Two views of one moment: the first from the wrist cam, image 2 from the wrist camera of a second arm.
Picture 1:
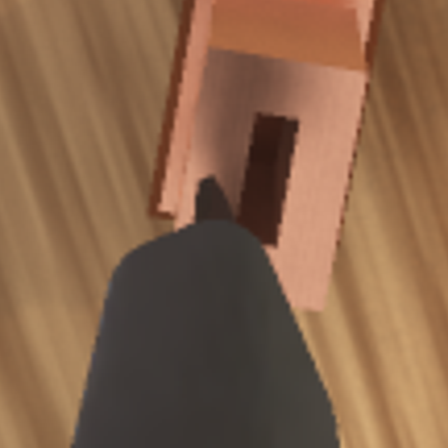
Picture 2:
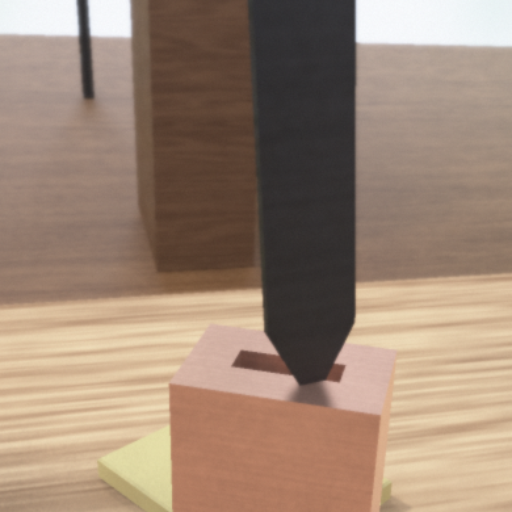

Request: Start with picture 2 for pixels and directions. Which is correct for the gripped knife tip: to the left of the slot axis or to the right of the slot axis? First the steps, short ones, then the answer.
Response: Leading end at (311, 381), slot at (289, 365)
Gap along the axis ≈ 0.3 mm
Pushed straight in, it lands at (311, 383)
Its miss has a component of 23.2 px right
Scale that way ≈ 7.53 px/mm
Offset = 23.2 / 7.53 = 3.1 mm
Answer: right
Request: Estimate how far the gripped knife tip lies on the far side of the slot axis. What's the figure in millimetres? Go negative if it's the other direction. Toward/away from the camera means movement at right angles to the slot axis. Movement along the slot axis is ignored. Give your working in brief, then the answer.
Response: Picture 2: leading end at (311, 381), slot at (289, 365)
Picture 1: leading end at (227, 209), slot at (266, 180)
Let g be the gap along the axis, d the offset away from picture 2's camera, and s the offset to the right in picture 2
s ≈ 3.1 mm
In picture 2 it looks -1.9 mm out along the axis: 0.87 g + 0.5 d - 0.01 s = -1.9
In picture 1 it looks -4.3 mm across the axis (right is positive): 1.0 d + 0.02 s = -4.3
Solving: g = 0.4 mm, d = -4.4 mm
Answer: -4.4
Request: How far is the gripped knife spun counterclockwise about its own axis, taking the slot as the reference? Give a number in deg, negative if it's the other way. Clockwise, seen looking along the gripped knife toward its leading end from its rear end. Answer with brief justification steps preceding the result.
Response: Across its leading end, its midline runs from (298, 384) to (324, 378)
Matched to the slot, that would run from (298, 380) to (325, 382)
So it's rolled about 32° counterclockwise
Answer: +32
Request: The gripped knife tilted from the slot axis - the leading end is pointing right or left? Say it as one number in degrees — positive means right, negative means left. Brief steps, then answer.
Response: Leading end at (311, 381)
30 mm back along its center line: (306, 156)
If it were straight, that would be at (325, 157)
The difference has a component of 18.9 px left
At about 8.69 px/mm, that's 18.9 / 8.69 = 2.2 mm
Its rear end leans asin(2.2 / 30) = 4° that way, so its leading end points right
Answer: +4
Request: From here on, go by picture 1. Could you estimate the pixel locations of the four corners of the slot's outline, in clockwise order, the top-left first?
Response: (255, 112), (300, 119), (276, 248), (232, 241)
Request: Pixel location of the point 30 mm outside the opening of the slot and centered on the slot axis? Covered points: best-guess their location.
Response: (266, 274)
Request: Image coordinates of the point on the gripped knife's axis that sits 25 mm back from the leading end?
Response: (225, 271)
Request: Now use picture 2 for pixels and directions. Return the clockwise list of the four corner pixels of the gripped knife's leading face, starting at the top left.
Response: (297, 382), (323, 377), (325, 380), (299, 385)
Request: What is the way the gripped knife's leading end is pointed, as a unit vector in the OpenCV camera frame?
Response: [0.00, 0.89, 0.46]
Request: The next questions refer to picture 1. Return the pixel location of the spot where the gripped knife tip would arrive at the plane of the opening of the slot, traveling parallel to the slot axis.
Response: (227, 208)
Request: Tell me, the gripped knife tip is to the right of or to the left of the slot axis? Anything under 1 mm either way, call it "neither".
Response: left
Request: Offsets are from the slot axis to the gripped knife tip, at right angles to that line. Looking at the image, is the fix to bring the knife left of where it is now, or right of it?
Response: The fix is to bring it right.
